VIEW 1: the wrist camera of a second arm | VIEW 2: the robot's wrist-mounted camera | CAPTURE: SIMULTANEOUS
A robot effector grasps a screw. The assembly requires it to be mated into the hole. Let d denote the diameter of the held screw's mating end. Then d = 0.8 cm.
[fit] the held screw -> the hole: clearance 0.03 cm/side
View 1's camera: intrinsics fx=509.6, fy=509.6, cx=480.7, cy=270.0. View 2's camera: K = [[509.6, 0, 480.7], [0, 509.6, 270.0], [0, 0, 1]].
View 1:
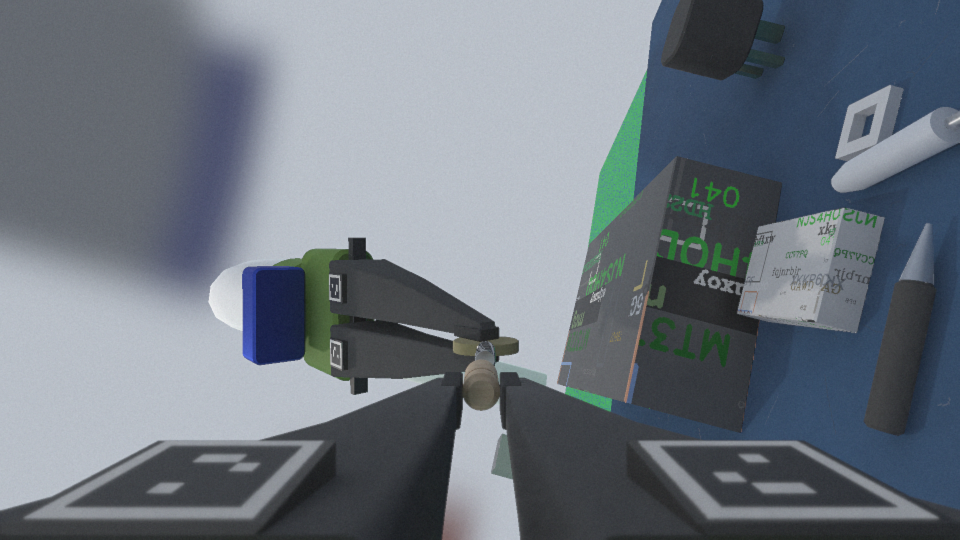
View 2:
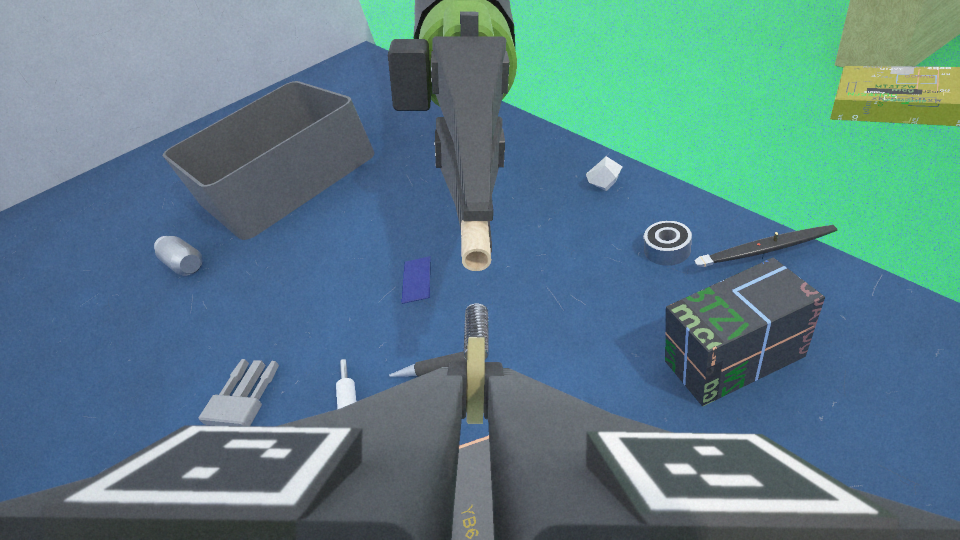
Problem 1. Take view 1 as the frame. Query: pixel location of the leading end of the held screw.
(485, 360)

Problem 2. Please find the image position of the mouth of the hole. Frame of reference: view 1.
(481, 376)

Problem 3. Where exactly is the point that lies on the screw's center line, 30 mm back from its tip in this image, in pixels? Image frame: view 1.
(486, 344)

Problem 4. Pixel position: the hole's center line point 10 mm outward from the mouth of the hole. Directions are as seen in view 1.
(481, 370)

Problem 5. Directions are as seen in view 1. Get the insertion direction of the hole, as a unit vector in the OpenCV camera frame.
[0.00, 0.00, -1.00]

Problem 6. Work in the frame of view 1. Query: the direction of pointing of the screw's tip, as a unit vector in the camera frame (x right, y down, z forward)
[-0.02, 0.05, -1.00]

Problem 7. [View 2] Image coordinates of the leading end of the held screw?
(476, 310)

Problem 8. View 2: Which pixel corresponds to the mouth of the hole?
(476, 260)

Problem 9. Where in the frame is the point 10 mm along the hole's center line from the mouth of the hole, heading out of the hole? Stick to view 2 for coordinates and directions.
(477, 278)

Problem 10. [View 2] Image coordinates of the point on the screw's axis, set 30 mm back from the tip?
(475, 385)

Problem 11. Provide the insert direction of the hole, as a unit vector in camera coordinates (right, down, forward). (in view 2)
[-0.05, -0.66, 0.75]

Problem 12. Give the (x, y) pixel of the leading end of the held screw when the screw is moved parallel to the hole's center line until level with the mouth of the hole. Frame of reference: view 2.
(474, 263)

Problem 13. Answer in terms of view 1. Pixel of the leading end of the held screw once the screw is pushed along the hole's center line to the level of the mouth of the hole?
(485, 373)

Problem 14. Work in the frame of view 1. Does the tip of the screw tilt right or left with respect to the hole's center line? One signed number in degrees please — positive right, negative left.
-1

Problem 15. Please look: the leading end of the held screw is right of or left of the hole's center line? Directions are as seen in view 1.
right

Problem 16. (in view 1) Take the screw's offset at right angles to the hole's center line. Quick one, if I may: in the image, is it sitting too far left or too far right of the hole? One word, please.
right

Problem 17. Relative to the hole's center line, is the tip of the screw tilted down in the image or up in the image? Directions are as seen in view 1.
down

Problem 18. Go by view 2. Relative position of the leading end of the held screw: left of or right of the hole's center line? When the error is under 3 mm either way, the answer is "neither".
neither

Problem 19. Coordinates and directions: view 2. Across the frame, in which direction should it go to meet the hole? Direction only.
right
